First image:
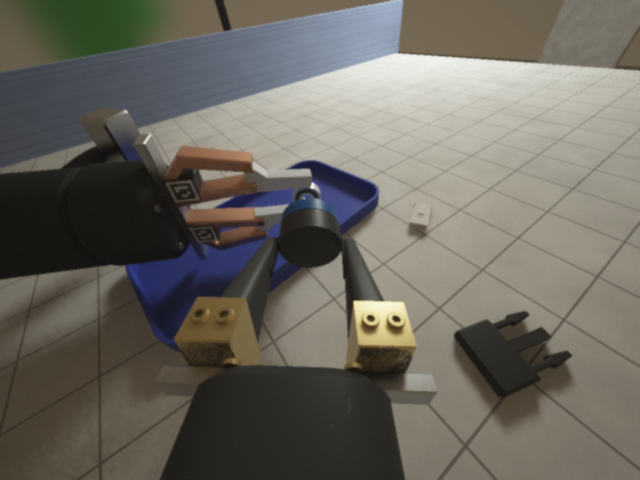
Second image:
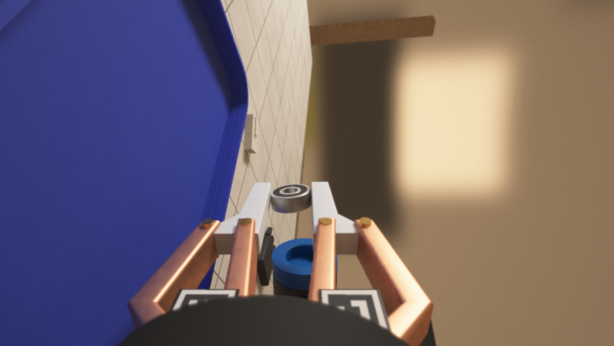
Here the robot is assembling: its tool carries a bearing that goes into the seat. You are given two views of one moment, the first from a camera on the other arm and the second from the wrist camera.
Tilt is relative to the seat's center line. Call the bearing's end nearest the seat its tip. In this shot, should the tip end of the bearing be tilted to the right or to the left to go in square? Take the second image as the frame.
It should be tilted to the left.

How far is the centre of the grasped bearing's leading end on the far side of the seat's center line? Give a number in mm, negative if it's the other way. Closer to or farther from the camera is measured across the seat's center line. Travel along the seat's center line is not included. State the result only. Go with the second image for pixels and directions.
-1.2

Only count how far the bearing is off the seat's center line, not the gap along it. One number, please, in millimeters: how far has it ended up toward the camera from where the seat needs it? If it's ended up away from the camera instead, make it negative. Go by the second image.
+1.2 mm

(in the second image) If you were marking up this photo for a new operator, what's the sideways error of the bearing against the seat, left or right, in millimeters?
Left, 6.3 mm
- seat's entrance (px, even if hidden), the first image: (309, 221)
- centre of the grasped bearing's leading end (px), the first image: (306, 199)
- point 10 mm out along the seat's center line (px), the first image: (309, 210)
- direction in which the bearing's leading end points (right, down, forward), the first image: [0.05, 0.67, -0.74]
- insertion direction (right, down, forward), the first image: [0.05, 0.73, -0.68]
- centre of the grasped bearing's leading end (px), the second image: (291, 204)
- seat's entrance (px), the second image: (304, 254)
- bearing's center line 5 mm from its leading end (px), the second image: (290, 195)
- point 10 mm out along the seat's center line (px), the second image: (304, 238)
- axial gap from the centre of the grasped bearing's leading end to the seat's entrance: 30.4 mm
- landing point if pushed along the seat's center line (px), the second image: (293, 256)
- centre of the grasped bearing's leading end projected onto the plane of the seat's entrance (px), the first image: (307, 228)

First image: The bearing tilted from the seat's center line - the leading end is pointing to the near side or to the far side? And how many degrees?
near side, 5 degrees

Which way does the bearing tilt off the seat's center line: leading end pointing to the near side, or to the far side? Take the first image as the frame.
near side
